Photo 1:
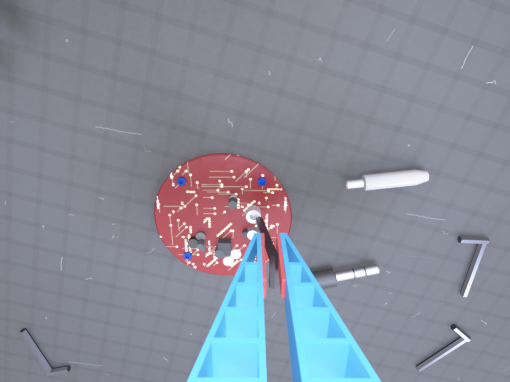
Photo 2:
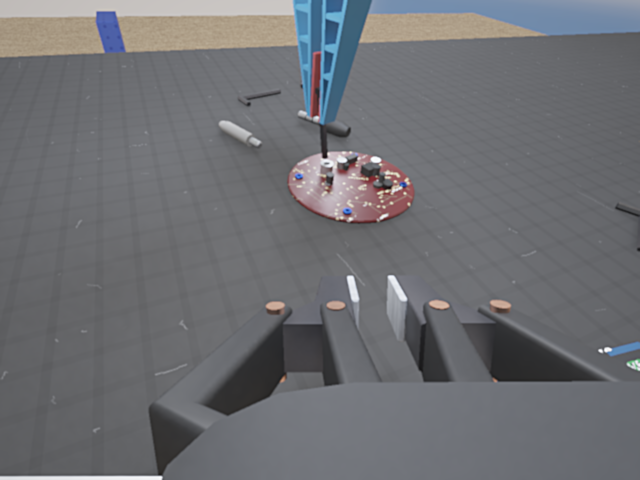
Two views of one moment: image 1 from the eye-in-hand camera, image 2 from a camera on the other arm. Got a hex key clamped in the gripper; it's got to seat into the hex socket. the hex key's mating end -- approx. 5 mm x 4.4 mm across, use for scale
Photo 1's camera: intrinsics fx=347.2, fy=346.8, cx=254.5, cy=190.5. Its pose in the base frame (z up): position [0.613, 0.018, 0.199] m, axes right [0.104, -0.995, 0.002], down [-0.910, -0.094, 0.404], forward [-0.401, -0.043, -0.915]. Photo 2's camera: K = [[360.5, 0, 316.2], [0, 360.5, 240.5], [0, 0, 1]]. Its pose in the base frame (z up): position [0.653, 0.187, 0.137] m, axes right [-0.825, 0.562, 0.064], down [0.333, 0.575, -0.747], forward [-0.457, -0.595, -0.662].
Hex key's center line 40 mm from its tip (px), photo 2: [320, 99]
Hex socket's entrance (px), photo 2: [327, 163]
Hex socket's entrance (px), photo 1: [253, 216]
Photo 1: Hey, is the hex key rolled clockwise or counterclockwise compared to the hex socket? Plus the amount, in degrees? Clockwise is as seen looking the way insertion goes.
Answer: Unclear from this view: probably between 28° clockwise and 4° counterclockwise. A closer look or another angle would help.
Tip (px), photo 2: [325, 158]
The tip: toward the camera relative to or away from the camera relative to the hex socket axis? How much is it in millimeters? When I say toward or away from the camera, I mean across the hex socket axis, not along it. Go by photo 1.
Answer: Away, 0.6 mm
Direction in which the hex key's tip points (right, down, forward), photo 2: [0.08, 0.79, 0.60]
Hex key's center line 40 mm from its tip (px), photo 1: [271, 252]
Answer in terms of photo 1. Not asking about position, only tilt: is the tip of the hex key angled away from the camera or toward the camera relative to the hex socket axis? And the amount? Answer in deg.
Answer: Away, 3°
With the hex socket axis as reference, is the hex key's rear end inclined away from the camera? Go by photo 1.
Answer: No
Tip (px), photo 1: [258, 219]
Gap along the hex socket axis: 2.4 mm
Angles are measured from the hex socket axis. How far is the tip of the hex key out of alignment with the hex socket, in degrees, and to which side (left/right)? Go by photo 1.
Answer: 9 degrees, left
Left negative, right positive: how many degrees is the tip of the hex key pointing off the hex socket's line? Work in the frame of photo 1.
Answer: -9°
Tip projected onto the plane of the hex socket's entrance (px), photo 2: [324, 161]
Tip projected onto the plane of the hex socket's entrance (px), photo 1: [258, 217]
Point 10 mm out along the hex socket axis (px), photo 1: [253, 224]
